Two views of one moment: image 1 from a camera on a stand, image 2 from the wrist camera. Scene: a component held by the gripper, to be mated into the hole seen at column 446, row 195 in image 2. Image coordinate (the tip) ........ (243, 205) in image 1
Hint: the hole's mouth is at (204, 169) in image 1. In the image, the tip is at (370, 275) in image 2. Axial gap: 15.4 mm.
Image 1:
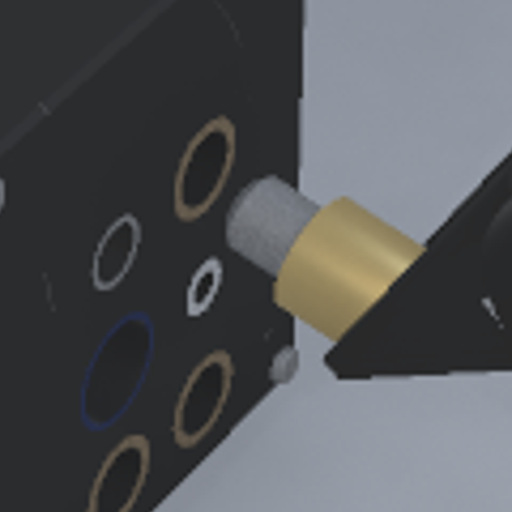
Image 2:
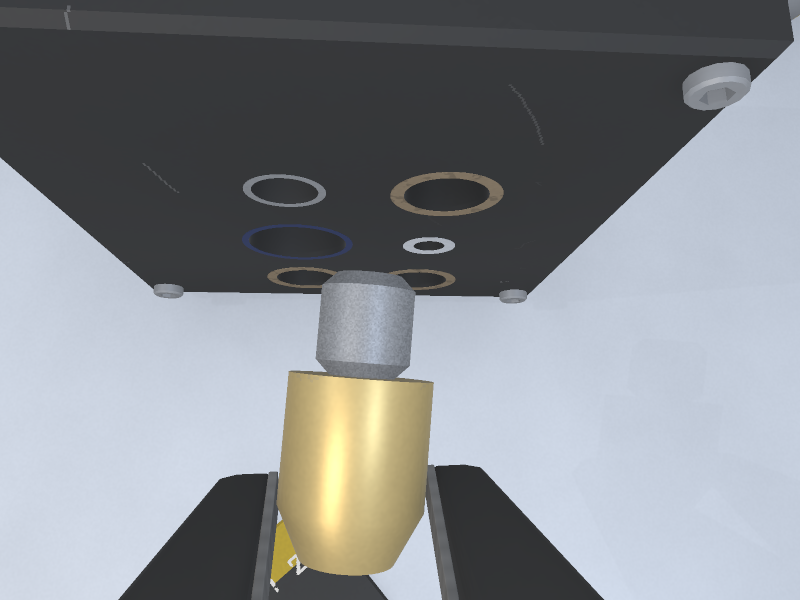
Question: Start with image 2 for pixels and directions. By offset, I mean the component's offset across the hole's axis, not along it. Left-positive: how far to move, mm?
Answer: -11.3 mm

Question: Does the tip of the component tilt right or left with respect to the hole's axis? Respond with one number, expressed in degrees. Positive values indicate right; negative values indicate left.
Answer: 5

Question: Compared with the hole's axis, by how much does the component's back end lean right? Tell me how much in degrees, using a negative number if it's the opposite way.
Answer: -5

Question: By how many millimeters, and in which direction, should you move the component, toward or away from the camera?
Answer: 8.8 mm away from the camera

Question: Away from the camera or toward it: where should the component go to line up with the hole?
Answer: Away from it

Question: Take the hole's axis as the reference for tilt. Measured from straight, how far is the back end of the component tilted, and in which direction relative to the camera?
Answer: 9°, away from the camera
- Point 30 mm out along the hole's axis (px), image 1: (362, 237)
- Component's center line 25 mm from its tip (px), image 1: (370, 289)
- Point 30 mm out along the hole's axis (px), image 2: (450, 387)
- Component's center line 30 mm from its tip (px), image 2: (351, 495)
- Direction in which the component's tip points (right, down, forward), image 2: [0.08, -0.99, 0.09]
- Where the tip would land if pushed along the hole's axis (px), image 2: (371, 172)
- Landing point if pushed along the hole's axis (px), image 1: (162, 170)
